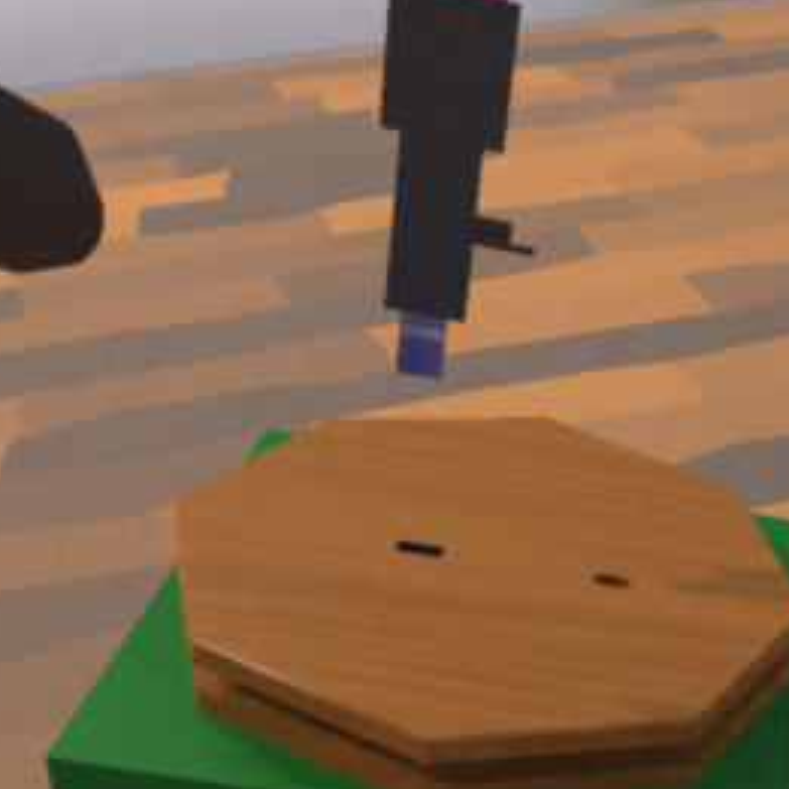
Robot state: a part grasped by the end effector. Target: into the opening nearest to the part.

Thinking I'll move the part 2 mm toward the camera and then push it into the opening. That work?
Not yet. That move goes the wrong way. Tilt the part's tail end 5° left and 24° toward the camera, pivoting on its tip. Turn it 12° clockwise, as seen from its tail end. Shift the part 2 mm away from the camera. Then guide it straight in.
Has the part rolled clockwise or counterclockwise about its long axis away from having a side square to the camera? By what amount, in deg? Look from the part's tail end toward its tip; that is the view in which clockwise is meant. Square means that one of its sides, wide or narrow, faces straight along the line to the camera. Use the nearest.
Can't tell exactly from this view: somewhere between 9° clockwise and 21° counterclockwise. A closer look or another angle would help.
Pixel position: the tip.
[418, 375]
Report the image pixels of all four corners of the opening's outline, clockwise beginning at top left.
[399, 540], [444, 547], [440, 557], [395, 549]
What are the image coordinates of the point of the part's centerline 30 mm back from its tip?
[447, 84]
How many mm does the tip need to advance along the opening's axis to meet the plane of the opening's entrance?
23 mm
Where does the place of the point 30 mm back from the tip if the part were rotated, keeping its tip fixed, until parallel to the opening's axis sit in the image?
[420, 90]
